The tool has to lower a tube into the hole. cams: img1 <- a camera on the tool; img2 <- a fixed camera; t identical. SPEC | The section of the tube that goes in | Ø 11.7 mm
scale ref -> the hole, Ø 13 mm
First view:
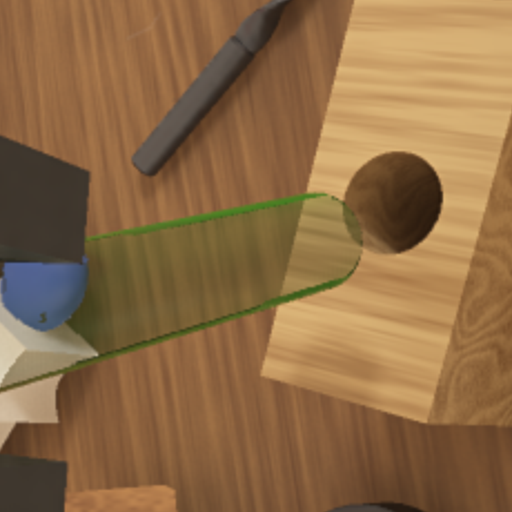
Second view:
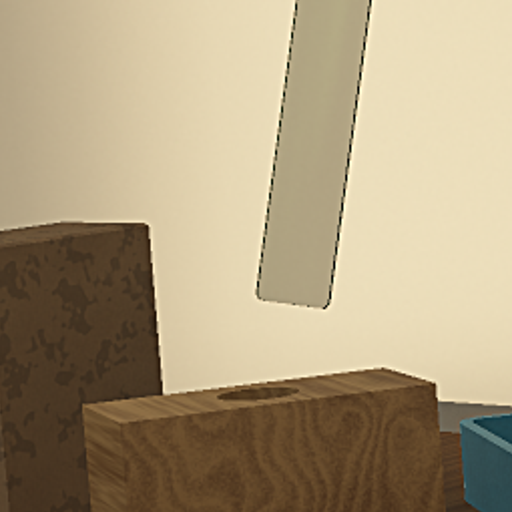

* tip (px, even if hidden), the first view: [319, 240]
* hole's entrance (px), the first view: [391, 203]
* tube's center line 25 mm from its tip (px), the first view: [200, 271]
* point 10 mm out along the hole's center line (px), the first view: [353, 191]
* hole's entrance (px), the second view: [257, 394]
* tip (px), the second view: [292, 304]
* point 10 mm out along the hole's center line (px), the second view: [252, 330]
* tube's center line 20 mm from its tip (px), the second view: [309, 177]
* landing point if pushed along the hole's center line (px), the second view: [298, 389]
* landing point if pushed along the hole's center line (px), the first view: [372, 253]
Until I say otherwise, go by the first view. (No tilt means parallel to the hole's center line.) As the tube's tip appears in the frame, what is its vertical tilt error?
Tip tilted up
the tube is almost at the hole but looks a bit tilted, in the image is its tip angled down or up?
its tip is angled up.
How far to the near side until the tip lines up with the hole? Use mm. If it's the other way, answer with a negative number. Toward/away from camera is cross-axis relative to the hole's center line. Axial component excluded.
0.3
